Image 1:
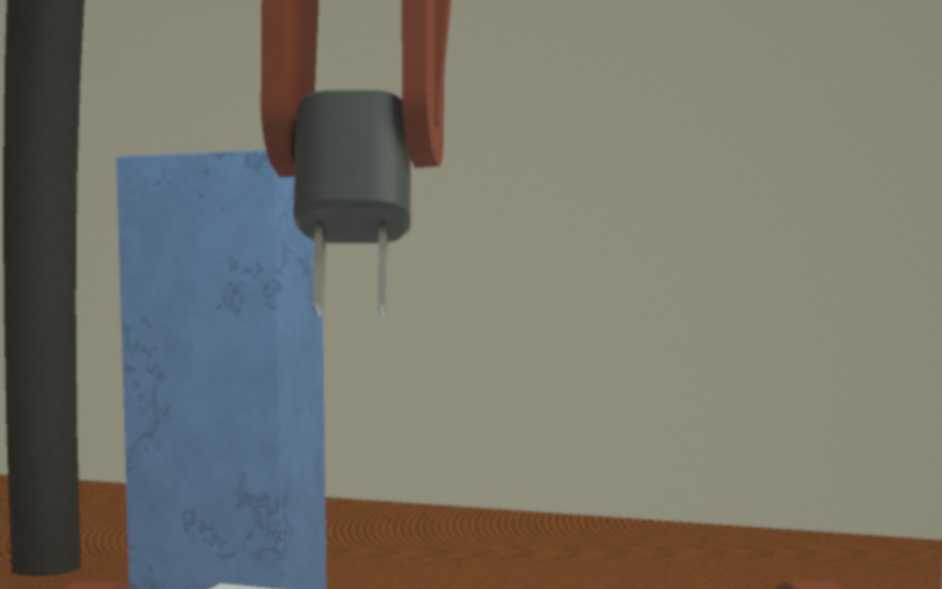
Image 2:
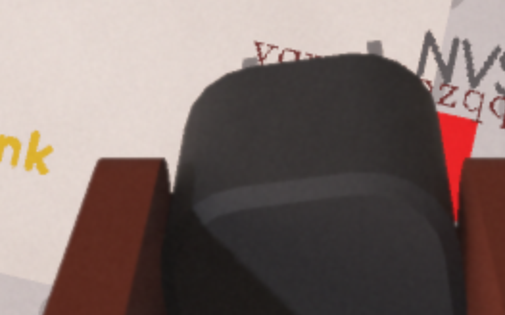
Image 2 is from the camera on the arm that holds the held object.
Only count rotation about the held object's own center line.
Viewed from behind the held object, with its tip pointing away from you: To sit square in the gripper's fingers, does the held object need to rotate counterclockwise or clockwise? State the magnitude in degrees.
Clockwise, 8 deg

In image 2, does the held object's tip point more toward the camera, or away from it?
Away

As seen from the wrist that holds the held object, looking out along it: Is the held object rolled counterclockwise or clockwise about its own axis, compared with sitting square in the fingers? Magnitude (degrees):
Counterclockwise, 8 deg

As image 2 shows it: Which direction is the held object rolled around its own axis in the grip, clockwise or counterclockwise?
Counterclockwise
